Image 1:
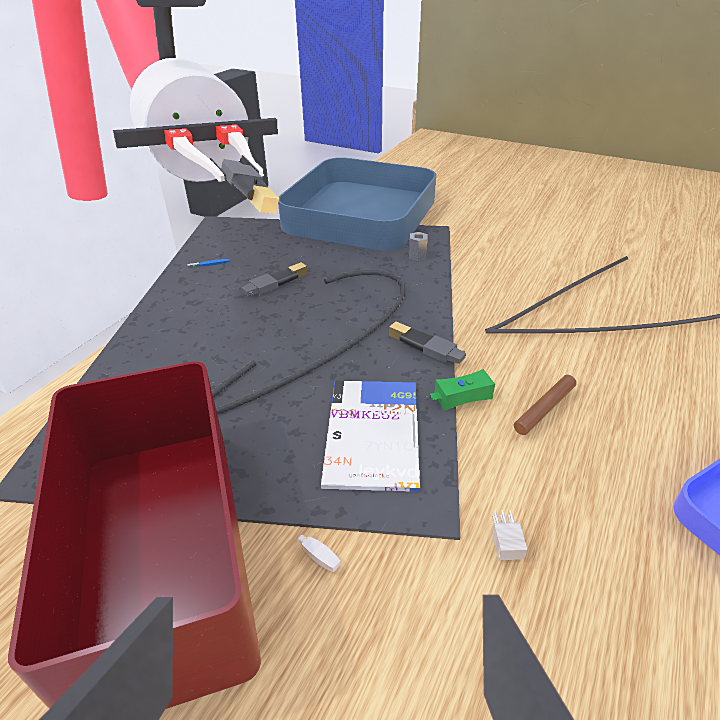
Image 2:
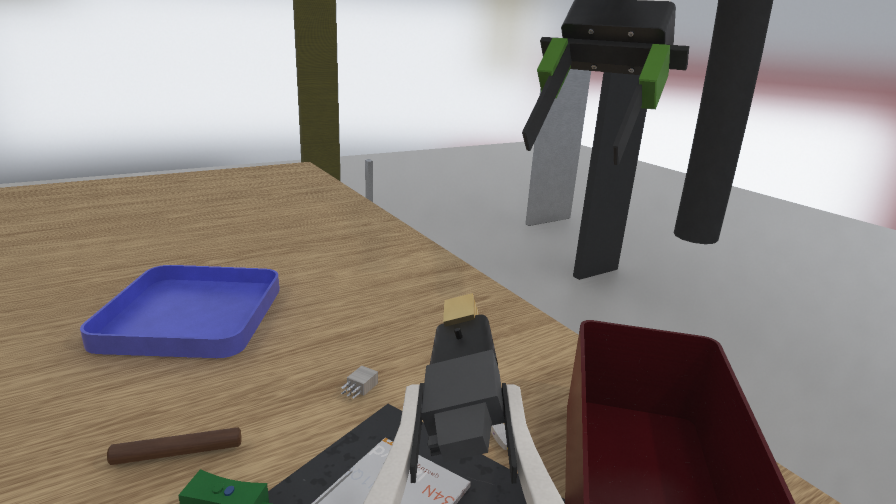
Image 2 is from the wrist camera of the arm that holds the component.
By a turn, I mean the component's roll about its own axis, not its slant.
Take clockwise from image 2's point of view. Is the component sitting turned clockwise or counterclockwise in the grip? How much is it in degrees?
Counterclockwise, 15°
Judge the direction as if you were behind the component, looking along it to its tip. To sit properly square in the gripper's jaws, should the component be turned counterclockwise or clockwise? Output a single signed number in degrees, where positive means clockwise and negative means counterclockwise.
15
